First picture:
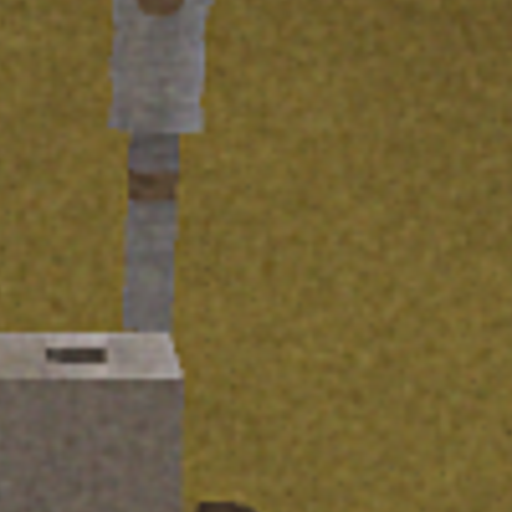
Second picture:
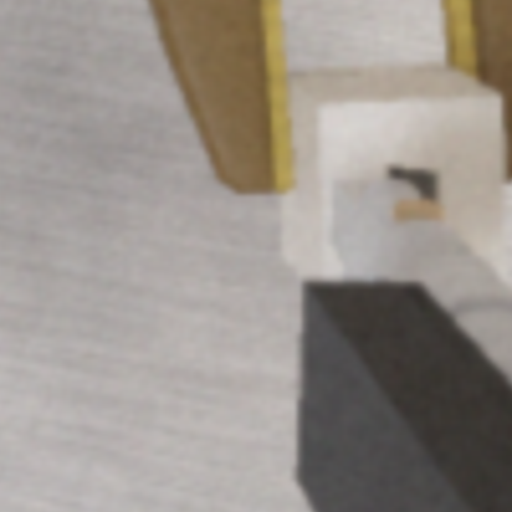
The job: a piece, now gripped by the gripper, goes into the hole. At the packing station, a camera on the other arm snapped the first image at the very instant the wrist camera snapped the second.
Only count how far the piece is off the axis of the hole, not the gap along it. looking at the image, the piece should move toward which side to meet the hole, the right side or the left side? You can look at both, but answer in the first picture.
the left side
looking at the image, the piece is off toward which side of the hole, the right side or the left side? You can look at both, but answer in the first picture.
the right side
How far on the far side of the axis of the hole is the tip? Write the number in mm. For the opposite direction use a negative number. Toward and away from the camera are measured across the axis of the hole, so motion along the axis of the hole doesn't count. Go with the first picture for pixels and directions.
0.1
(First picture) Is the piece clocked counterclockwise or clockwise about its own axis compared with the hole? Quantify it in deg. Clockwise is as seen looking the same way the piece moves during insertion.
Clockwise, 3 deg
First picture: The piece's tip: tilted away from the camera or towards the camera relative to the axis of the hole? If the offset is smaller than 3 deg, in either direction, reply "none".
none
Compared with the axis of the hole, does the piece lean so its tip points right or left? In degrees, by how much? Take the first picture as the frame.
Left, 2 deg
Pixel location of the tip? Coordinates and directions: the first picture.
[147, 326]
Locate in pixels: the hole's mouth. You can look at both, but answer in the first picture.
[76, 354]
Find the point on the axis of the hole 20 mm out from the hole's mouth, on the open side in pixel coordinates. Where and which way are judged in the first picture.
[76, 116]
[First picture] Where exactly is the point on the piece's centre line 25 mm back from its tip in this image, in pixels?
[159, 24]
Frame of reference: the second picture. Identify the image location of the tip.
[353, 211]
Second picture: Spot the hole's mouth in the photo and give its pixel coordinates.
[412, 203]
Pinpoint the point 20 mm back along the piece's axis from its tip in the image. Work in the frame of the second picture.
[396, 266]
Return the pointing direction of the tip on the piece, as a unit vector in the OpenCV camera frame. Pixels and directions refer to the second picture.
[0.06, -0.14, 0.99]
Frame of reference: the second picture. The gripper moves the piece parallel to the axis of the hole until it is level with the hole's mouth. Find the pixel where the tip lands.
[348, 206]
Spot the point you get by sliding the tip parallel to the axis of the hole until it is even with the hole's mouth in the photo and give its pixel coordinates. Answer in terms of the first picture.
[147, 354]
